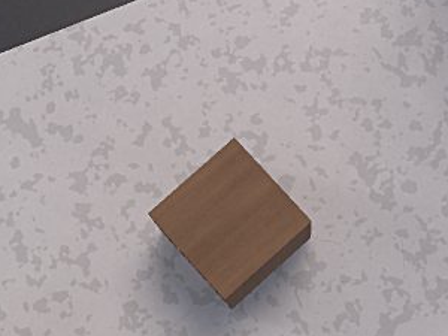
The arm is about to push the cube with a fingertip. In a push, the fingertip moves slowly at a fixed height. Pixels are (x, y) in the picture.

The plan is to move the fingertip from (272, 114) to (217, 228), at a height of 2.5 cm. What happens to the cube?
It slides, and turns counterclockwise by about 30° (seen from above).
